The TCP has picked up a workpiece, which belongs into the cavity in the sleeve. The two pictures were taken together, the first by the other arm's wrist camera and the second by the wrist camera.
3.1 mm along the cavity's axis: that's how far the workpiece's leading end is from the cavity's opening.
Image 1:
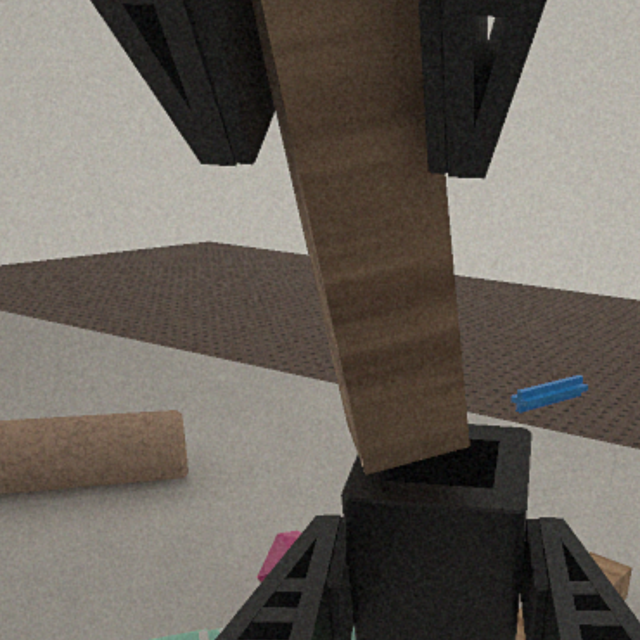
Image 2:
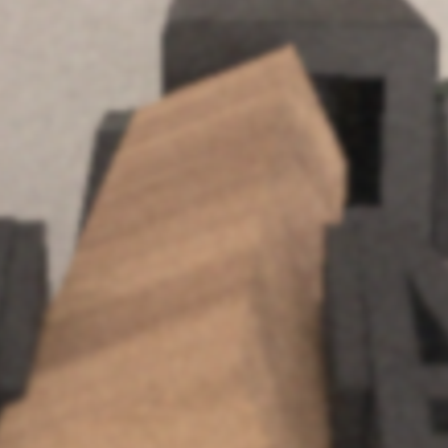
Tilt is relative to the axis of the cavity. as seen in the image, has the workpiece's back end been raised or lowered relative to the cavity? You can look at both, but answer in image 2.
it's been lowered.
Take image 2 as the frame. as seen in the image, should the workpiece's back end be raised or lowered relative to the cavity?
it should be raised.
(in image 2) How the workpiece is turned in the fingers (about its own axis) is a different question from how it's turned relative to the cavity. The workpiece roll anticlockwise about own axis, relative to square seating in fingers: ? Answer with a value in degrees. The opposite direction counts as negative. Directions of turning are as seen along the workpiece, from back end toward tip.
24
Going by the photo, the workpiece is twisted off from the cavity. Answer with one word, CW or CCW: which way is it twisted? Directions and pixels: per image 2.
CCW
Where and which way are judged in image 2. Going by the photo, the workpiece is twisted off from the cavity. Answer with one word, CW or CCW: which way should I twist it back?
CW
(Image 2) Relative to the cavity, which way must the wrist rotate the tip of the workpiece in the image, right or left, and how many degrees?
Left, 5 degrees
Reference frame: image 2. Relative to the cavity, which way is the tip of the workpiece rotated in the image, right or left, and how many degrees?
Right, 5 degrees
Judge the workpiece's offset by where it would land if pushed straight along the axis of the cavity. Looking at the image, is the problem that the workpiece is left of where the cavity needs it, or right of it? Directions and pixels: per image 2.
It's left of it.
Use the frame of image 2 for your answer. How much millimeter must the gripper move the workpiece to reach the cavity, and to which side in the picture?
5.5 mm to the right
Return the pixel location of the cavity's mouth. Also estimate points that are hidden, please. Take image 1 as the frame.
(442, 459)
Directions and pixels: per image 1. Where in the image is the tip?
(407, 436)
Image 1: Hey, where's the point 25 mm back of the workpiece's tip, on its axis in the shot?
(382, 284)
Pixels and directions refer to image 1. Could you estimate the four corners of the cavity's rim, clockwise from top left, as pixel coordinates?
(396, 433), (499, 440), (493, 488), (380, 480)
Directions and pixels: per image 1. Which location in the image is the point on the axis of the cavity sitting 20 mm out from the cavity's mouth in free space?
(442, 336)
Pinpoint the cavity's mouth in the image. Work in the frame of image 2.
(298, 140)
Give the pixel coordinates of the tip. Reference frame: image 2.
(241, 135)
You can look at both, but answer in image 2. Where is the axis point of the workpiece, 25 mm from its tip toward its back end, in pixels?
(218, 230)
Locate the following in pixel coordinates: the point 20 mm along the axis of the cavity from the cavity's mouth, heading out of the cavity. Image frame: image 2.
(307, 184)
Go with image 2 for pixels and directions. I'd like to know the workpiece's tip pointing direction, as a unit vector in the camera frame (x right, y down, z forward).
[0.07, -0.34, 0.94]
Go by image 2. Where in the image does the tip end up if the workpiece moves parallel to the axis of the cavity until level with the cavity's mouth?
(240, 129)
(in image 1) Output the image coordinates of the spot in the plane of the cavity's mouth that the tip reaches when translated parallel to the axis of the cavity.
(407, 453)
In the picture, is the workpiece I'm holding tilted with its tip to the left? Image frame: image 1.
No
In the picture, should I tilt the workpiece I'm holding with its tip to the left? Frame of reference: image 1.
Yes
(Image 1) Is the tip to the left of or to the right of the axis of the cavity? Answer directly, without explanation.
left
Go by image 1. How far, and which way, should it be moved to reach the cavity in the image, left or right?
5.3 mm right
